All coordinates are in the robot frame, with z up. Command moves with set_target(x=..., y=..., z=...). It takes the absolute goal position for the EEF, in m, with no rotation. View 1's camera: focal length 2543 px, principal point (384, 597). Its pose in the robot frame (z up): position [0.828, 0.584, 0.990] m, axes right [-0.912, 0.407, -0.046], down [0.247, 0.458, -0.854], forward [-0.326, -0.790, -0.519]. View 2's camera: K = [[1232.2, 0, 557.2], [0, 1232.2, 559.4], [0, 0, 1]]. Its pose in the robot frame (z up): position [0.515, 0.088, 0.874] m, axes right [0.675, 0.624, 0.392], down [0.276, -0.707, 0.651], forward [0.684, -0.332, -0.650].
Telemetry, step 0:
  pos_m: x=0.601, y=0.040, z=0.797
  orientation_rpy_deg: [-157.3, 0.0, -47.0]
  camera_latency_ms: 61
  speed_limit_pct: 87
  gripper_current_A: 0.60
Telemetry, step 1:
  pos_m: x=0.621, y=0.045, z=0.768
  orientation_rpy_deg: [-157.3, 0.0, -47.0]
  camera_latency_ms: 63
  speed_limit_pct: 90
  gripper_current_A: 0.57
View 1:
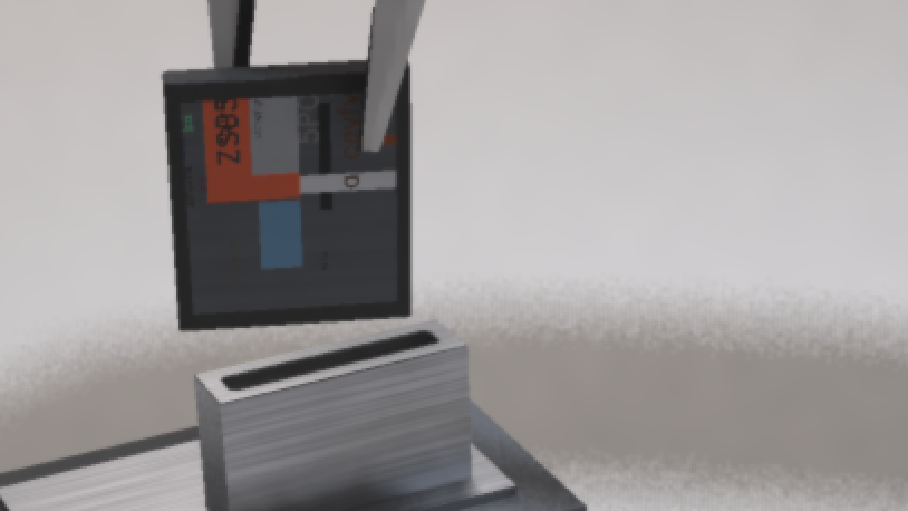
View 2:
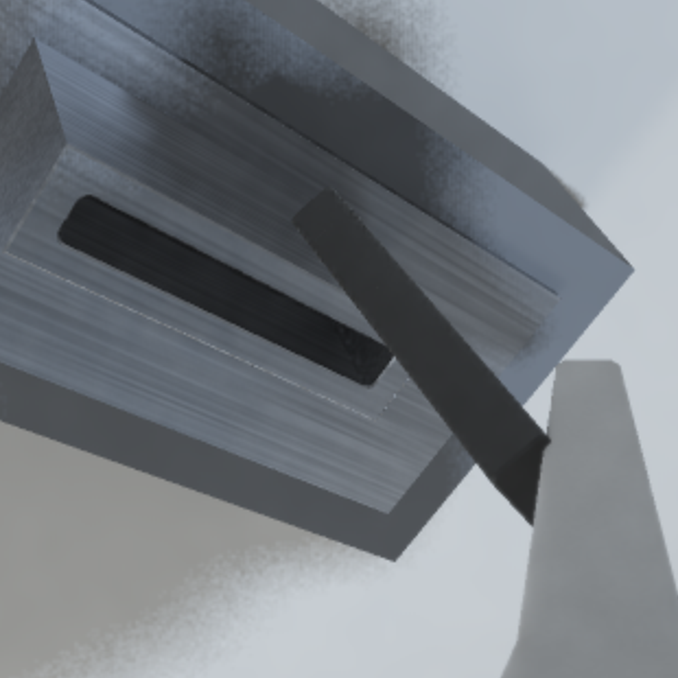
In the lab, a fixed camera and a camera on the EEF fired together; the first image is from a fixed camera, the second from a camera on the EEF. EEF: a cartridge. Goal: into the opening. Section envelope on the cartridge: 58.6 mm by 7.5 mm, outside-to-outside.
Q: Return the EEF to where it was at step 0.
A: set_target(x=0.601, y=0.040, z=0.797)
